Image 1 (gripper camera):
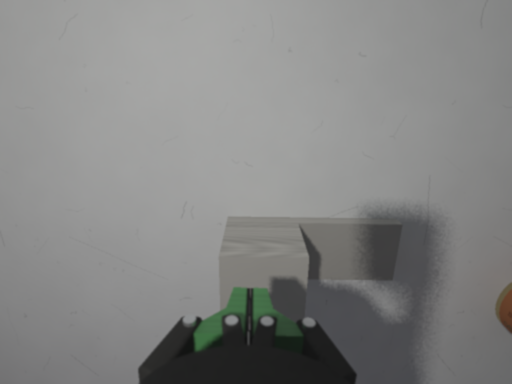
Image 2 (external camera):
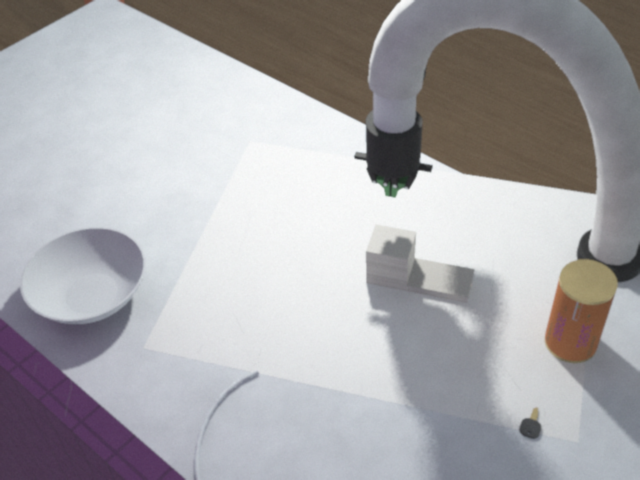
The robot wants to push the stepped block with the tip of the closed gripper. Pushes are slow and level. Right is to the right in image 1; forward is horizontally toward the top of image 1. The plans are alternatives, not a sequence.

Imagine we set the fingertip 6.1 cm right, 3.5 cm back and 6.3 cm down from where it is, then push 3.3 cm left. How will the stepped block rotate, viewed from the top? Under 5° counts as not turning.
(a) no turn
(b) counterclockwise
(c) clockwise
a

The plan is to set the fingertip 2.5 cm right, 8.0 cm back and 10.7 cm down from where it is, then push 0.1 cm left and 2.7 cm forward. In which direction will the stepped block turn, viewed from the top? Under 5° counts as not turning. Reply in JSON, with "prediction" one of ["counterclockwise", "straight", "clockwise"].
{"prediction": "straight"}

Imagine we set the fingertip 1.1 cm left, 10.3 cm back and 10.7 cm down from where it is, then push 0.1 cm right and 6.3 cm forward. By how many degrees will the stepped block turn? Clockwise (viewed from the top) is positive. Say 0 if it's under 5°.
16

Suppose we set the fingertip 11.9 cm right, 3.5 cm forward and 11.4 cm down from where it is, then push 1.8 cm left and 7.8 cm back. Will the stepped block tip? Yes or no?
No

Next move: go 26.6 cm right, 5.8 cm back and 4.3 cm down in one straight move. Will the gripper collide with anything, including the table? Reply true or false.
true

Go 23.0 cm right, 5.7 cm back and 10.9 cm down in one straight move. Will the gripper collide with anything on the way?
Yes.

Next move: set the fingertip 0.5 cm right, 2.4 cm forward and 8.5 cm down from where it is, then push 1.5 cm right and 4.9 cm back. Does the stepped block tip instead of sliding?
No

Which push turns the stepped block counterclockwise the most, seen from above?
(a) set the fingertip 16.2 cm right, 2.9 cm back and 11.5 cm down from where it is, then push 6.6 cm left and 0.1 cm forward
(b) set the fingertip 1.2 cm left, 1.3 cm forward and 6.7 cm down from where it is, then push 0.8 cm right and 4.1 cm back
(b)

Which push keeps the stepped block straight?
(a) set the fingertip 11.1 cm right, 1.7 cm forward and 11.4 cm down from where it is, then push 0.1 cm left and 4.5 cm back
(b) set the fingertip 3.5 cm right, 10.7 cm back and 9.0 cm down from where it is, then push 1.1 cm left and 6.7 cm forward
(b)
